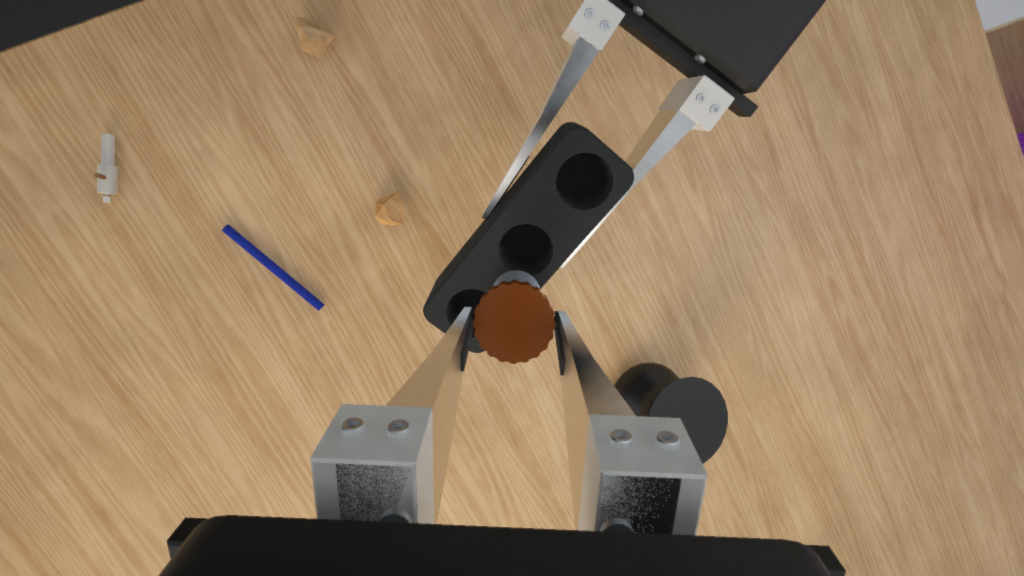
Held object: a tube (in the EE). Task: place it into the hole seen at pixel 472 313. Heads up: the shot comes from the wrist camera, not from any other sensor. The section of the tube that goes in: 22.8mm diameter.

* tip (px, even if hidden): (516, 294)
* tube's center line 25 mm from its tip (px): (515, 303)
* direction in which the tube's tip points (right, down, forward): [0.02, -0.14, 0.99]
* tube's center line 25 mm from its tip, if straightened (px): (515, 315)
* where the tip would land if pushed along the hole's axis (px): (516, 291)
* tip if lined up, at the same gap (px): (471, 316)

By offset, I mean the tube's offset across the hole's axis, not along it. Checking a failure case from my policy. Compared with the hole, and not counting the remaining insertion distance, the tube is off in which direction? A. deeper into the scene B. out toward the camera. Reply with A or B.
B

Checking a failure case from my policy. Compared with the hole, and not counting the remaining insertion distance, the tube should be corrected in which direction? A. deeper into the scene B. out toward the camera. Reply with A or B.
A

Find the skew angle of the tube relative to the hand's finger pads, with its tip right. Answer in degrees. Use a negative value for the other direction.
0

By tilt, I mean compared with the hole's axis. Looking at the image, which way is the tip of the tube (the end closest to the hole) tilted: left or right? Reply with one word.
right

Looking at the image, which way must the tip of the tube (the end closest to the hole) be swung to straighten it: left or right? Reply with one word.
left

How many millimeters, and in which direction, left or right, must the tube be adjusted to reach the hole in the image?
19.2 mm, left

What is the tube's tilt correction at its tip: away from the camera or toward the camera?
The tip needs 11° toward the camera.

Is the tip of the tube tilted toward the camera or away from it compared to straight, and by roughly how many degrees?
Away from the camera, 11°
